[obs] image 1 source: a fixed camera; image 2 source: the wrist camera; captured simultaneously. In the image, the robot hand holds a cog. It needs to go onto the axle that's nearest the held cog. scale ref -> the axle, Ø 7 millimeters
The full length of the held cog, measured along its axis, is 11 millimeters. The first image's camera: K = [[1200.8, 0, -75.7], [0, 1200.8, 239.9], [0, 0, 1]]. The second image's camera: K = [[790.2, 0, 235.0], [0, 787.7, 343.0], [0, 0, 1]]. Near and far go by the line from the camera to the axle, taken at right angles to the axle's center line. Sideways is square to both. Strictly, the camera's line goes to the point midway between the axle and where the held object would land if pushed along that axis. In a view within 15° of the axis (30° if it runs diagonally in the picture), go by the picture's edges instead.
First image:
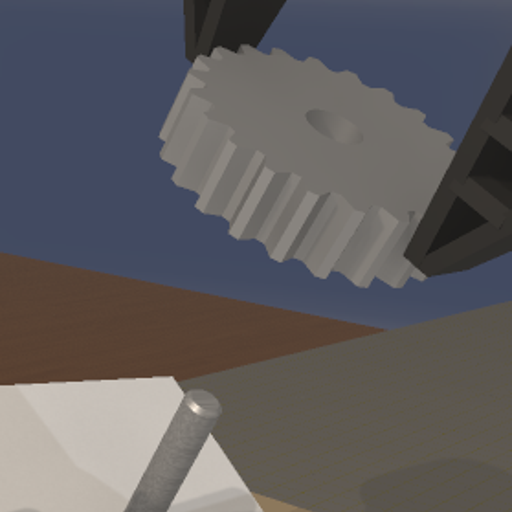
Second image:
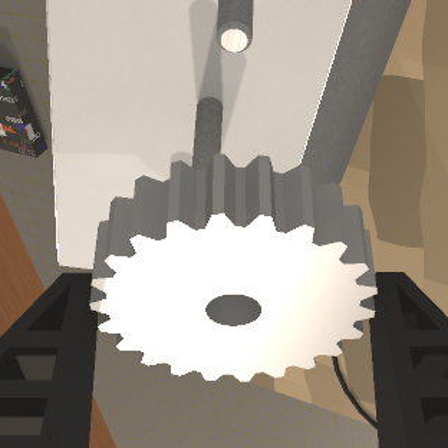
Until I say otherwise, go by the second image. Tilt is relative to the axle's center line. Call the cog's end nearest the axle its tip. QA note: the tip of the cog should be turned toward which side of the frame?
Right

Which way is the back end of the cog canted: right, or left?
It's canted right.

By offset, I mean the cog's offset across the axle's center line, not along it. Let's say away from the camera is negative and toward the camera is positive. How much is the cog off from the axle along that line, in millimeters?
-6.4 mm

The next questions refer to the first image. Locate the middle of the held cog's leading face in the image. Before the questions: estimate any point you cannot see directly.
(299, 189)

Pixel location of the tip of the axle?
(205, 400)

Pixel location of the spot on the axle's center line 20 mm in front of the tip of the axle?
(251, 314)

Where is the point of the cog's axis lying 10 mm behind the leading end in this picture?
(329, 134)

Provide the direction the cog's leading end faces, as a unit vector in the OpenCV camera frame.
[-0.27, 0.77, 0.58]

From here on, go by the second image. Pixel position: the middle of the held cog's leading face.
(233, 254)

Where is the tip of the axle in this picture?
(234, 40)

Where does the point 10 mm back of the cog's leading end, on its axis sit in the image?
(233, 302)

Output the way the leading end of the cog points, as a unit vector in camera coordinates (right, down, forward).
[0.00, -0.84, 0.54]

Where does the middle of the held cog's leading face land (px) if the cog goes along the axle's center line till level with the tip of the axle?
(240, 68)

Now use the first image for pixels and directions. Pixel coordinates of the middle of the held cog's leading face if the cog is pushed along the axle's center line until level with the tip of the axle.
(182, 410)

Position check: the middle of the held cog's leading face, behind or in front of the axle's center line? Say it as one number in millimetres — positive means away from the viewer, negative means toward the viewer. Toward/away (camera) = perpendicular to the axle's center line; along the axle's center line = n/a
-6.1

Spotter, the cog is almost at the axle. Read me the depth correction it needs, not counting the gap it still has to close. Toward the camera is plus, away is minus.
-6.1 mm
